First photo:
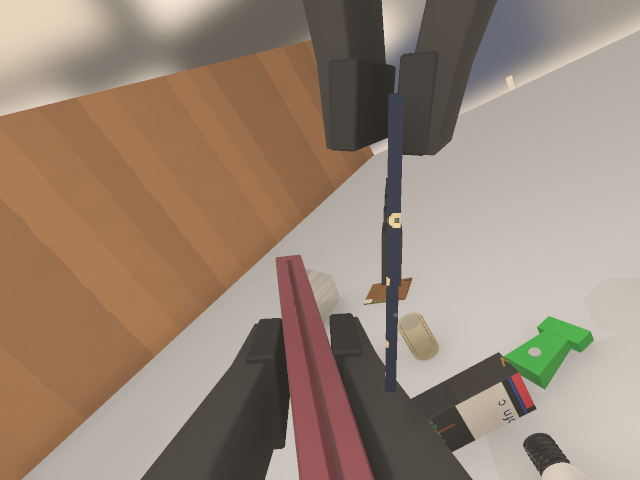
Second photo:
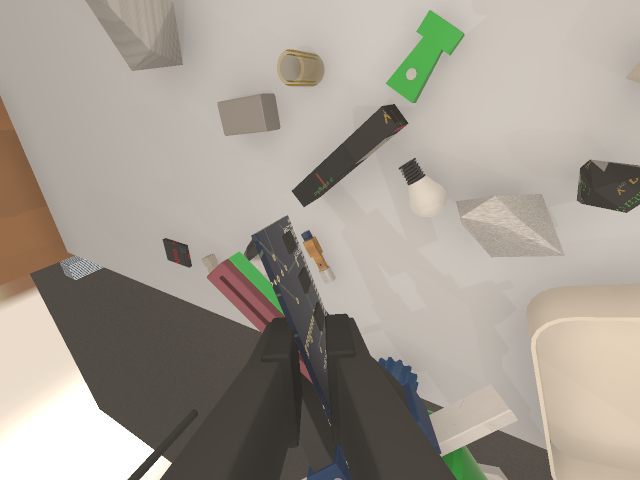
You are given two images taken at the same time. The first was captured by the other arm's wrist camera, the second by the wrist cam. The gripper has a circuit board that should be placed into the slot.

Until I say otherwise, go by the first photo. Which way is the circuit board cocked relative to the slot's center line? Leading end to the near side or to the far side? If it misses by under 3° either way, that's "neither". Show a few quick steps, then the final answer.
If it were straight, the circuit board would be seen about 64° from end-on
It's seen about 64° from end-on
Its back end leans 64 - 64 = 0°
Final answer: neither
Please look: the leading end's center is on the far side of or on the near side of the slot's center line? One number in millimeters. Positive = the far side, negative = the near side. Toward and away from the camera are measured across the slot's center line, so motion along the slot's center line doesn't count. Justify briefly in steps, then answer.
The first photo: leading end at (390, 272), slot at (301, 318)
The second photo: leading end at (324, 312), slot at (286, 343)
Let g be the gap along the axis, d the offset away from the first photo's camera, and s the offset to the right in the first photo
s ≈ 24.3 mm
In the first photo it looks 9.9 mm out along the axis: 0.83 g + 0.55 d - 0.1 s = 9.9
In the second photo it looks -15.8 mm out along the axis: 0.51 g - 0.58 d - 0.64 s = -15.8
Solving: g = 9.2 mm, d = 8.5 mm
Final answer: 8.5
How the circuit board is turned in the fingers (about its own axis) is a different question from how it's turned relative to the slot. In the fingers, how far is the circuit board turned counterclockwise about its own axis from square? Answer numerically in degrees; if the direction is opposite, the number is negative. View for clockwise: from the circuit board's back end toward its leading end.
17
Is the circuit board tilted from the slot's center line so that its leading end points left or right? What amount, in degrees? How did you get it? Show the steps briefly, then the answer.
Leading end at (390, 272)
30 mm back along its center line: (392, 161)
If it were straight, that would be at (394, 161)
The difference has a component of 2.1 px left
At about 4.17 px/mm, that's 2.1 / 4.17 = 0.5 mm
Its back end leans asin(0.5 / 30) = 1° that way, so its leading end points right
Final answer: Right, 1°
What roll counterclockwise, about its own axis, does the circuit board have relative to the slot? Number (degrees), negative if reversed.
-23
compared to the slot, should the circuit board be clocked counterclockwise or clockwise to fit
counterclockwise
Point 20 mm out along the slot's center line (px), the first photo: (296, 248)
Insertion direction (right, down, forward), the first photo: [0.05, 0.94, 0.33]
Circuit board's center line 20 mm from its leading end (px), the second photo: (320, 337)
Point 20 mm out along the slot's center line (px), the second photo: (277, 370)
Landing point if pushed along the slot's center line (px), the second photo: (325, 303)
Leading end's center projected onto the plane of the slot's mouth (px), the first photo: (389, 301)
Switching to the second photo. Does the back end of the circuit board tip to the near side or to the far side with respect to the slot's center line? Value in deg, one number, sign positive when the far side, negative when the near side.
1
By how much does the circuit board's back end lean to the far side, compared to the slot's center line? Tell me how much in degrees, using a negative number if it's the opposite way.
1
